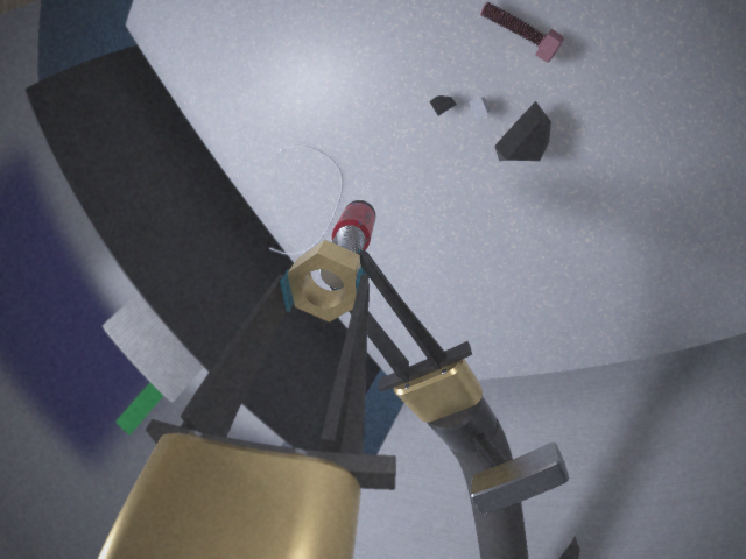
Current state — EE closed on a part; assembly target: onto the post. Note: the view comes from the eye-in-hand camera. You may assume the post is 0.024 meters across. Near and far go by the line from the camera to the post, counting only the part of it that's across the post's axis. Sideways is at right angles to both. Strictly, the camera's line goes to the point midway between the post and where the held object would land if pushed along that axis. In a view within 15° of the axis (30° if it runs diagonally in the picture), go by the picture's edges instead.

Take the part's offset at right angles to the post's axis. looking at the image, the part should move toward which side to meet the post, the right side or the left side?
the right side
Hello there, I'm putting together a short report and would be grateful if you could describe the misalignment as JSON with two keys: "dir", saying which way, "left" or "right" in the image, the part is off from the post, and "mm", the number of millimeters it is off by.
{"dir": "left", "mm": 4.0}
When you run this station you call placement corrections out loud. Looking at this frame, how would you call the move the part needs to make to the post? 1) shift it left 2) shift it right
2
